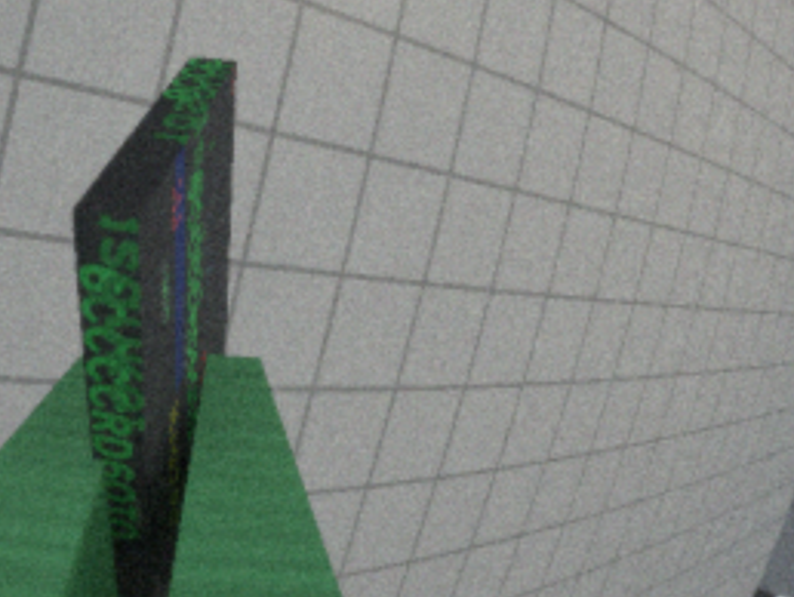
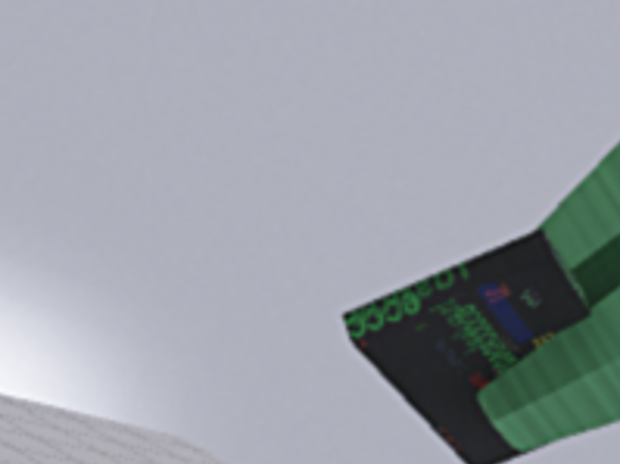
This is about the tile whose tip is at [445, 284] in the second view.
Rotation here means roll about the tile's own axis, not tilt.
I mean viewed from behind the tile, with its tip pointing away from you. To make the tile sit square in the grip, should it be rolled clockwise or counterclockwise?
clockwise

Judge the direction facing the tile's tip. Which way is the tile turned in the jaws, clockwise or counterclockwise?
clockwise

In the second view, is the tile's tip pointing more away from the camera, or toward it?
toward

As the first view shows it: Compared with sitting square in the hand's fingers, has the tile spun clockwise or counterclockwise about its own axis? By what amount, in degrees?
clockwise, 9°

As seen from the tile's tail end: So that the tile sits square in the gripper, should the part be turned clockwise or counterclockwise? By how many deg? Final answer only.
clockwise, 9°
